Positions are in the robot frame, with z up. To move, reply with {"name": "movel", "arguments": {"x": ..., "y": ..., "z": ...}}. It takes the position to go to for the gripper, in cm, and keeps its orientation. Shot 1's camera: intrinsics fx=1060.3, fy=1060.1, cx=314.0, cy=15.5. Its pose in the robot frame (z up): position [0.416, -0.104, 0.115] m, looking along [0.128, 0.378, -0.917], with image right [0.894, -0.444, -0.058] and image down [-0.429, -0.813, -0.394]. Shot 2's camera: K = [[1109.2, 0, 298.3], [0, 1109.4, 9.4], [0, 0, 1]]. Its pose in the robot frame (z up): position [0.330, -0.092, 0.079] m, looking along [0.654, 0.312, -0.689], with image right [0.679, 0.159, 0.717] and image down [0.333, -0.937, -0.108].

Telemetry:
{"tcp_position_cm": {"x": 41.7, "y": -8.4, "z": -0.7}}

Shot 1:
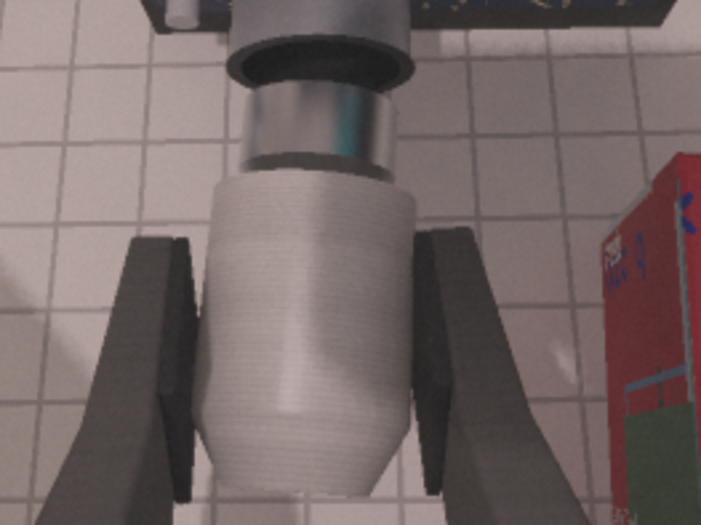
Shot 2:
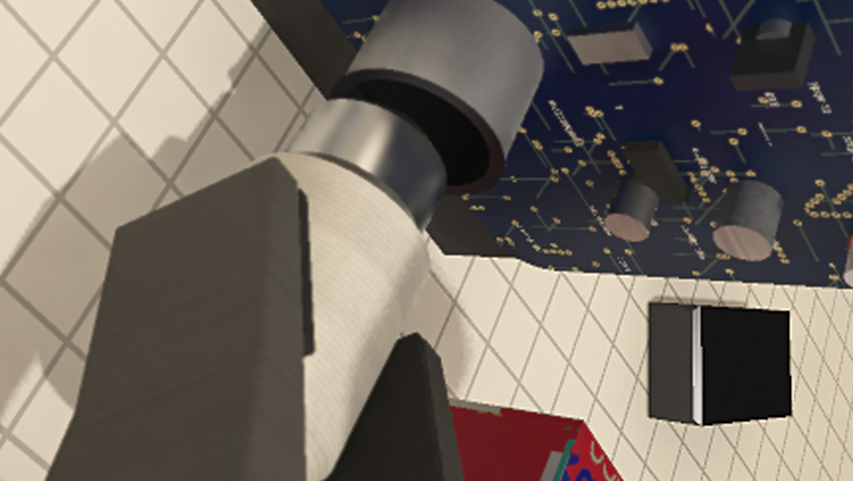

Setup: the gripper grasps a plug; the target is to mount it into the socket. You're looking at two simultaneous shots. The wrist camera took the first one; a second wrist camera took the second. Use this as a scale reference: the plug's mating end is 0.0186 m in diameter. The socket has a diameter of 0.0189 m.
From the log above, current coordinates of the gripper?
{"x": 41.7, "y": -8.4, "z": -0.7}
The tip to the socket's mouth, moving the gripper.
{"name": "movel", "arguments": {"x": 41.7, "y": -8.3, "z": -0.3}}
